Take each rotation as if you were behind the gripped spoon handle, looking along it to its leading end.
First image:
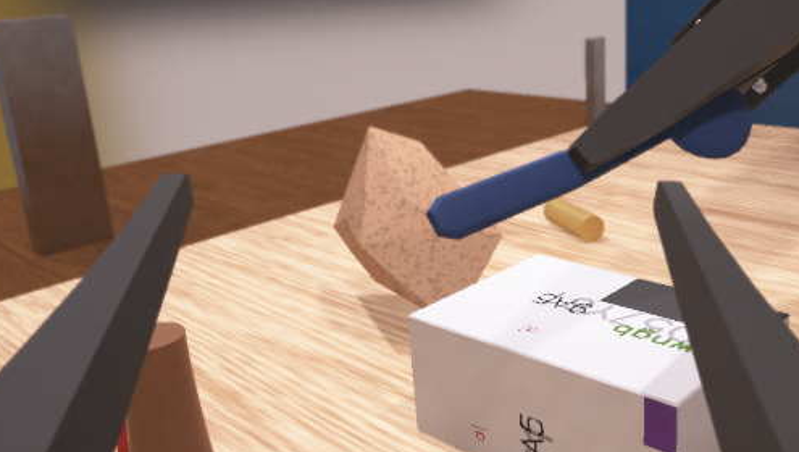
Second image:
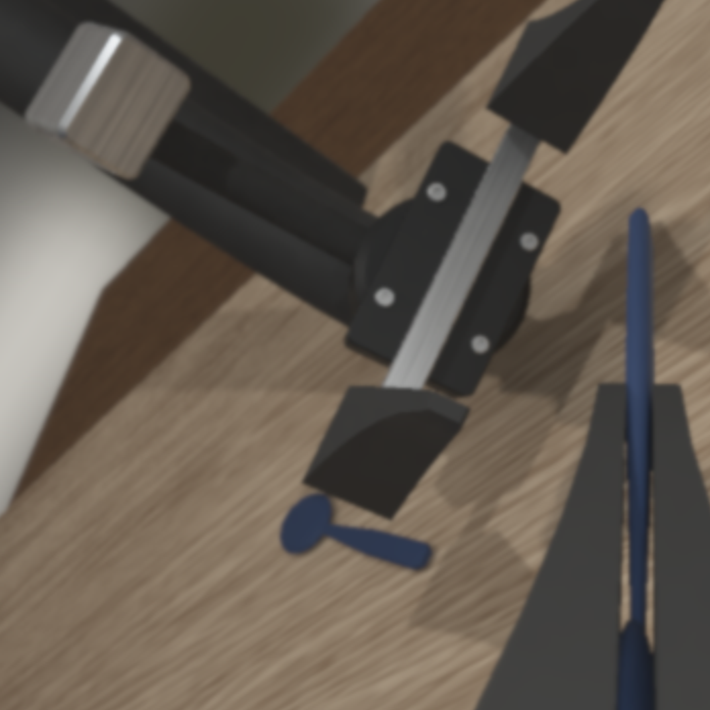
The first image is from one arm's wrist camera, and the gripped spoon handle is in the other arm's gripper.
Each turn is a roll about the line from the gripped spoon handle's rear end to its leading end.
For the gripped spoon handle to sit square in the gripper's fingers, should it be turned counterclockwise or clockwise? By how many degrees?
clockwise, 7 degrees
